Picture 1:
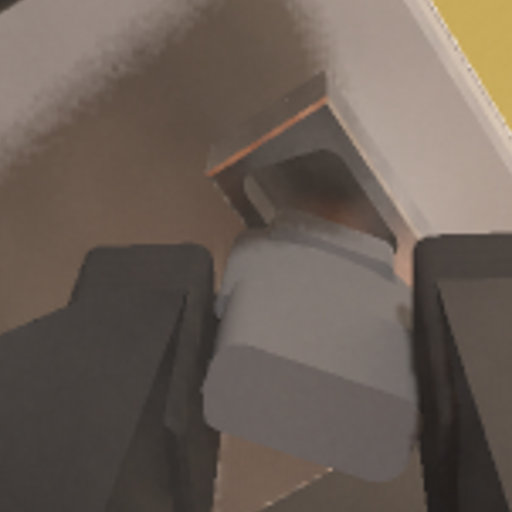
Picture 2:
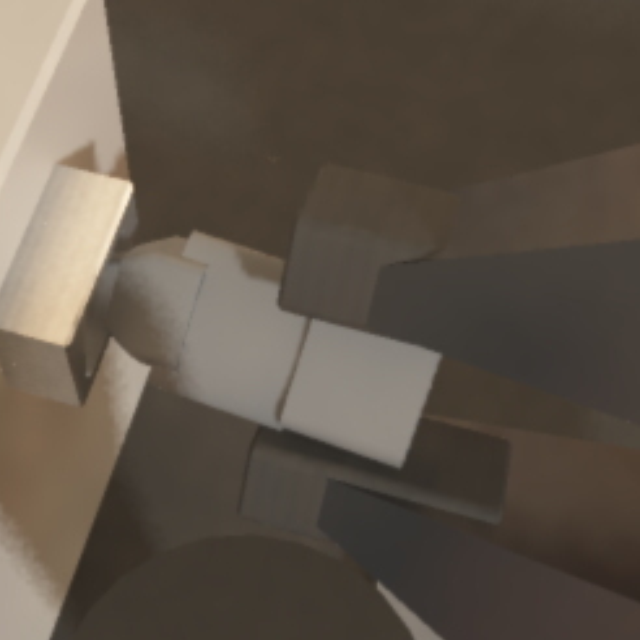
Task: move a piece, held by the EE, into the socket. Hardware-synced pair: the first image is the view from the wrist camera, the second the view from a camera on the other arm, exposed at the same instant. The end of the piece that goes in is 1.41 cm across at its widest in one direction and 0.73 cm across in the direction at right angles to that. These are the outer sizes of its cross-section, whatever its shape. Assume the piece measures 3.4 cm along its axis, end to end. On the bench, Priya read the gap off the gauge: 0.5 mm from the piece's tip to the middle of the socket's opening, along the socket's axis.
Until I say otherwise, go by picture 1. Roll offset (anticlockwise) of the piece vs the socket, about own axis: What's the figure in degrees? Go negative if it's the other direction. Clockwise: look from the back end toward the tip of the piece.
37
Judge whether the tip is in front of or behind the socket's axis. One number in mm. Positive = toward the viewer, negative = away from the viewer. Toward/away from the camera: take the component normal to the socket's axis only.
-2.2
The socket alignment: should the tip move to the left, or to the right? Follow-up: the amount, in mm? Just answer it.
right, 0.2 mm
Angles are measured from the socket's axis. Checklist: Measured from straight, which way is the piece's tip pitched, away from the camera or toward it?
The tip is pitched 4° away from the camera.
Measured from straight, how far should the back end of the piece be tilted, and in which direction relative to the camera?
4°, away from the camera
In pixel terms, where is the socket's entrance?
[327, 224]
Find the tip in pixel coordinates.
[326, 248]
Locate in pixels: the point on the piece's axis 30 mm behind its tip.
[312, 389]
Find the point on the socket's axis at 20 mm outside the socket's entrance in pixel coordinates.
[331, 321]
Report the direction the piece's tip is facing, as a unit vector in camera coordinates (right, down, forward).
[0.03, -0.43, 0.90]
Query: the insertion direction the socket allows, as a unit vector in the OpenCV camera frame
[-0.02, -0.48, 0.87]
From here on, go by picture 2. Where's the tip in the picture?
[119, 291]
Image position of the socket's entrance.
[108, 297]
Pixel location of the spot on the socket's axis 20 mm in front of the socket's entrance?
[293, 345]
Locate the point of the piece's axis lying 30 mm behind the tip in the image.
[389, 383]
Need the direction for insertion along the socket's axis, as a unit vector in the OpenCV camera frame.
[-0.95, -0.27, 0.14]
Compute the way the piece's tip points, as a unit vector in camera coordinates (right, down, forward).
[-0.93, -0.34, 0.16]
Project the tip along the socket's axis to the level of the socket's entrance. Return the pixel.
[115, 290]
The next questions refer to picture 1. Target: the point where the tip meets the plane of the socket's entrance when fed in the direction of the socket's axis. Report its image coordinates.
[326, 245]
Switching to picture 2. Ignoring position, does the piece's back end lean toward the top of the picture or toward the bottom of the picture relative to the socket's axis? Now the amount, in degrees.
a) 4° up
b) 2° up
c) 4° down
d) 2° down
c
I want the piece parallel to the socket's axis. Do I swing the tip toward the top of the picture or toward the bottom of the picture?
down
